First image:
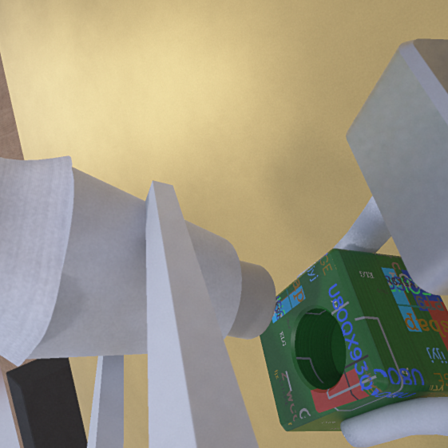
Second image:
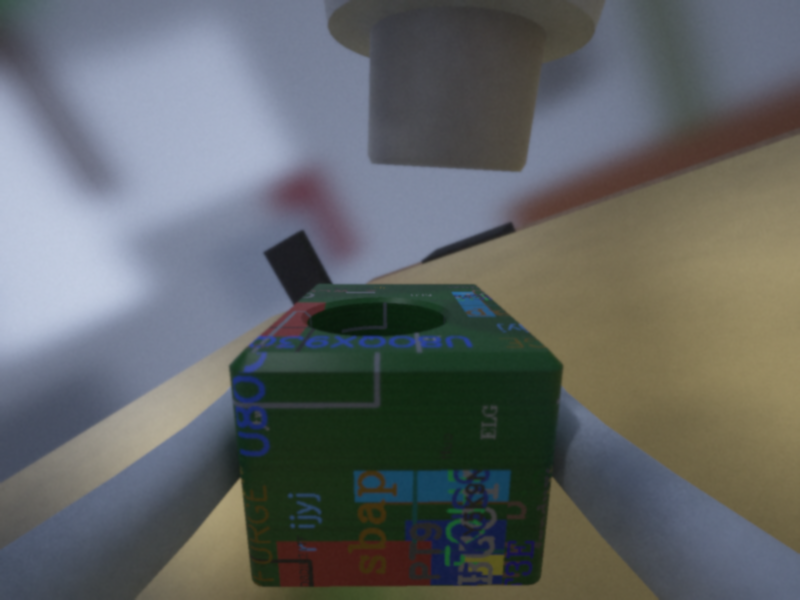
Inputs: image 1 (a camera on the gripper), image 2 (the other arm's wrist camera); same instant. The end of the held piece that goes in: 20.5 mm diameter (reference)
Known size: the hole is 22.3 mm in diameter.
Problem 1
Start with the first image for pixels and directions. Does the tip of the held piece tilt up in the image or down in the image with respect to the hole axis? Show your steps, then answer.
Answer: Tip at (252, 301)
50 mm back along its center line: (80, 266)
If it were straight, that would be at (73, 286)
The difference has a component of 20.0 px up in the image
At about 4.14 px/mm, that's 20.0 / 4.14 = 4.8 mm
Its rear end leans asin(4.8 / 50) = 6° that way, so its tip points down in the image
Answer: down
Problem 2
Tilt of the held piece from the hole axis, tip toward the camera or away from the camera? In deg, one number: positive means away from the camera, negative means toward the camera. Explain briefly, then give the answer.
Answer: If it were straight, the held piece would be seen about 59° from end-on
It's seen about 54° from end-on
Its rear end leans 59 - 54 = 5° toward the camera, so its tip points away from the camera
Answer: +5
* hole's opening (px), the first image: (316, 347)
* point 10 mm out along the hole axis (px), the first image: (285, 346)
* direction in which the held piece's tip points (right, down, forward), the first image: [0.91, 0.24, 0.33]
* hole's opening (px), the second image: (377, 313)
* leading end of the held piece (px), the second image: (444, 168)
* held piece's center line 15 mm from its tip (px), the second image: (456, 34)
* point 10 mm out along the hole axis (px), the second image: (376, 251)
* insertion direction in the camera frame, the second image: [0.00, 0.97, 0.22]
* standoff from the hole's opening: 21.7 mm
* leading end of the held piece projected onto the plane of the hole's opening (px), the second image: (440, 324)
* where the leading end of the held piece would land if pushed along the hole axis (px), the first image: (319, 307)
